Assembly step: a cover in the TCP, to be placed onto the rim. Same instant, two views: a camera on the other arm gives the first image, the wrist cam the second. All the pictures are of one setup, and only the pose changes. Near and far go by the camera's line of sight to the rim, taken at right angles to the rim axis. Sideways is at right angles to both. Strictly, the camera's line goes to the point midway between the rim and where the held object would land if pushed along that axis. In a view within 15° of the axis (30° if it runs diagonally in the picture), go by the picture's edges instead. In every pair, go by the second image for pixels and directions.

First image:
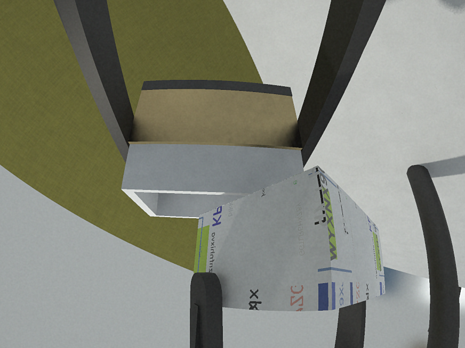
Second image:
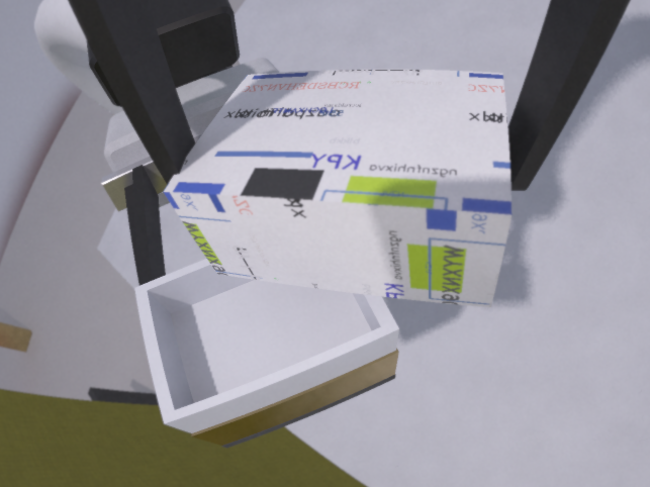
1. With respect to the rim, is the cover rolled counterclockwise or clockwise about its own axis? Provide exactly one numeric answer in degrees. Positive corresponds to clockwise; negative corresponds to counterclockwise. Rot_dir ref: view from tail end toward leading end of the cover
37

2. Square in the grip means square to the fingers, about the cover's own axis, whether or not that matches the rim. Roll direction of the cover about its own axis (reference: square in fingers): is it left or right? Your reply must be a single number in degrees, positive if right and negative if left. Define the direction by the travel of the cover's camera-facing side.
-14

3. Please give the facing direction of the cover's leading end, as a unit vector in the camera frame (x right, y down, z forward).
[0.14, 0.64, 0.76]

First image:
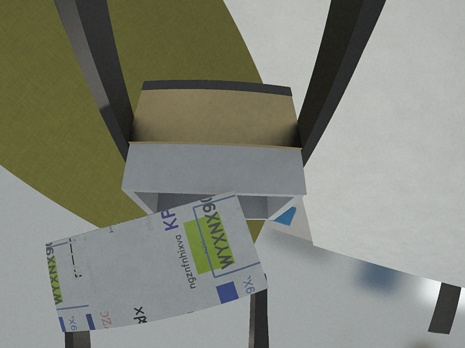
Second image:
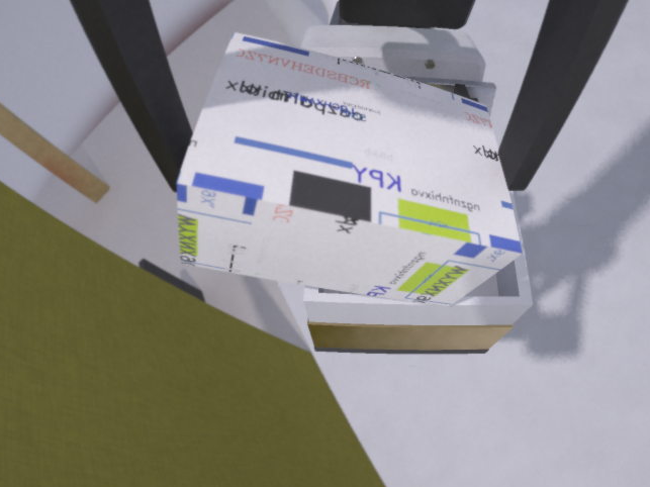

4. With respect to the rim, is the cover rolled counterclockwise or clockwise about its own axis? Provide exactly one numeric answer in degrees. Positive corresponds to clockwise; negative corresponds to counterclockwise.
-1

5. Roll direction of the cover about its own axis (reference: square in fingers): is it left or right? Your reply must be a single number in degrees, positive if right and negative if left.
-2

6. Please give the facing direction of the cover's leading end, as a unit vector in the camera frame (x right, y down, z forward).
[-0.34, 0.50, 0.80]

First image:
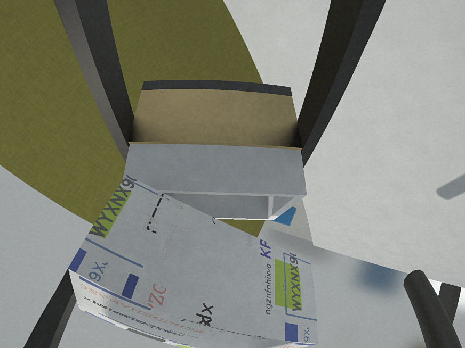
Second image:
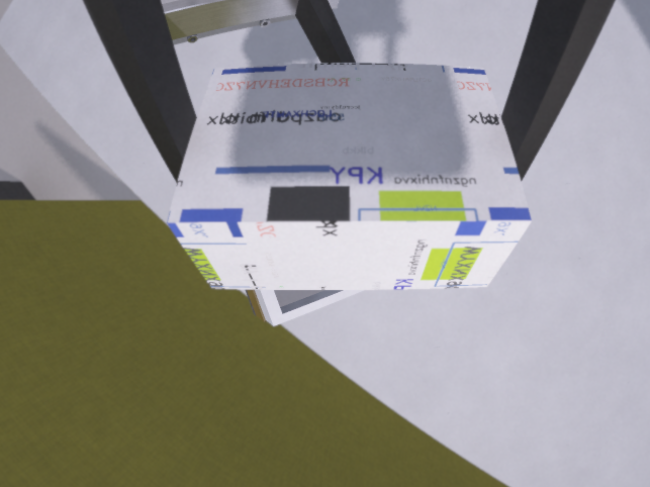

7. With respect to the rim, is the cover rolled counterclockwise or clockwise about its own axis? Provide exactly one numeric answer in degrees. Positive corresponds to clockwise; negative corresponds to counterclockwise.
24

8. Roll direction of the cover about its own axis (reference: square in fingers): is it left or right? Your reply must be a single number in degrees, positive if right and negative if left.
0

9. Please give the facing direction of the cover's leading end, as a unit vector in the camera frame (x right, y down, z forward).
[-0.02, 0.52, 0.85]

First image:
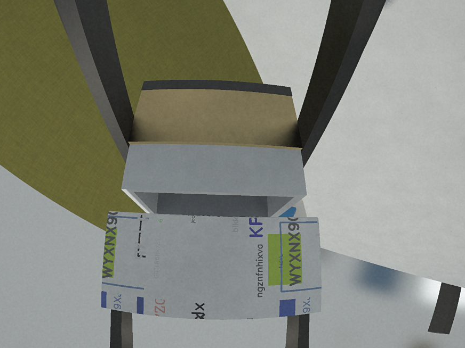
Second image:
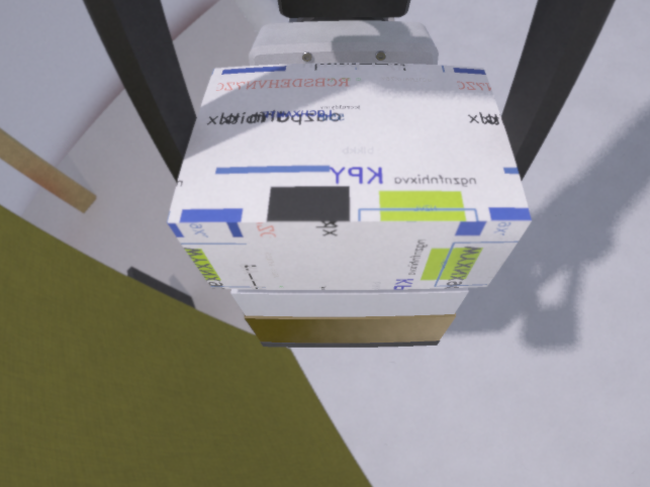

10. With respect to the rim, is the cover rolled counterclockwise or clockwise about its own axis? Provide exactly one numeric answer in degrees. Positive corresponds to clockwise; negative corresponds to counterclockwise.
0

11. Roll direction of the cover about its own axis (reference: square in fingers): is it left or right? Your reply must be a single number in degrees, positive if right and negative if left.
0

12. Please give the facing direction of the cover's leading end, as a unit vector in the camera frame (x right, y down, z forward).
[-0.02, 0.52, 0.85]
